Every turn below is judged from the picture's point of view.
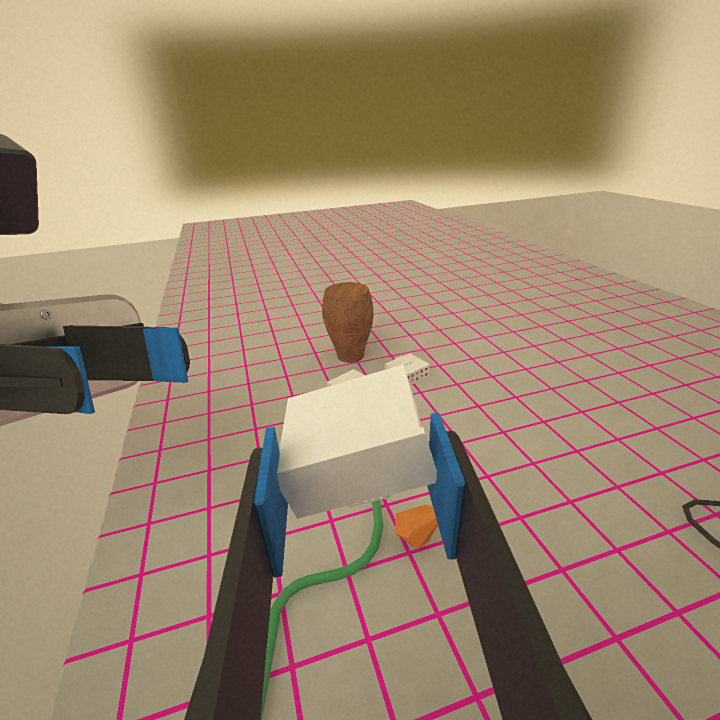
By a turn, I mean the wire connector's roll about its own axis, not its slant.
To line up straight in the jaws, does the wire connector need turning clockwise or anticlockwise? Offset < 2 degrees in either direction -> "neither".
Clockwise
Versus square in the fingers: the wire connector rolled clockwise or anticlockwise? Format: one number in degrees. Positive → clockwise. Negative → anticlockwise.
-15.0
